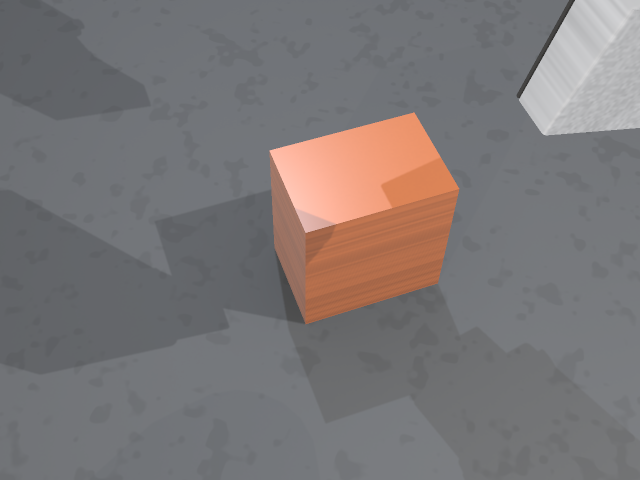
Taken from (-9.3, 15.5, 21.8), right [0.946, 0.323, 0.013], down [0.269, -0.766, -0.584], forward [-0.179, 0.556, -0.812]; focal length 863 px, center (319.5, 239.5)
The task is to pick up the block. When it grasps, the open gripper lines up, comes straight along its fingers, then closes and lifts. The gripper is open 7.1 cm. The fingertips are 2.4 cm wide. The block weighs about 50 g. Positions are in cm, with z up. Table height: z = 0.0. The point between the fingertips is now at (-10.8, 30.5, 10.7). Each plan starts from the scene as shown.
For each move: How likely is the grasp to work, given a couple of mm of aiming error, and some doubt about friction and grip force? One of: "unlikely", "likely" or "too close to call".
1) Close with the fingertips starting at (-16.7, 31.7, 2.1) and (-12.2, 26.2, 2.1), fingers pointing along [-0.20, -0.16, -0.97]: likely
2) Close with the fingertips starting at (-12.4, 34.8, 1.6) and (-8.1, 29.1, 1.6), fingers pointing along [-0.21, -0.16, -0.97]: too close to call
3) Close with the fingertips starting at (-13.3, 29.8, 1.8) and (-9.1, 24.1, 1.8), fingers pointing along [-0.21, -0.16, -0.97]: unlikely
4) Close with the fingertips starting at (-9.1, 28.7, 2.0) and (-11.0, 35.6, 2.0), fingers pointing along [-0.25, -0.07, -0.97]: unlikely
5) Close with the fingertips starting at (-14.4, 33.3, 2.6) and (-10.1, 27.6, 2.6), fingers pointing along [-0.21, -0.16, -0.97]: likely
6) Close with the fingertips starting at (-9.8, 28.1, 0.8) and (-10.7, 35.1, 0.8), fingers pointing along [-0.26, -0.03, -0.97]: unlikely
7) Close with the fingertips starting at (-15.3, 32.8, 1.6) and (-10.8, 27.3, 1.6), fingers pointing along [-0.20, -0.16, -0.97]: likely
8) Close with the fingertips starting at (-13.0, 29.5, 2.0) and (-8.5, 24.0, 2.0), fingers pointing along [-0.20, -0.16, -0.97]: unlikely
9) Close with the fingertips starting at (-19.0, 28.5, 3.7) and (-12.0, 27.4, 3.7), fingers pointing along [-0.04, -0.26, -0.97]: unlikely
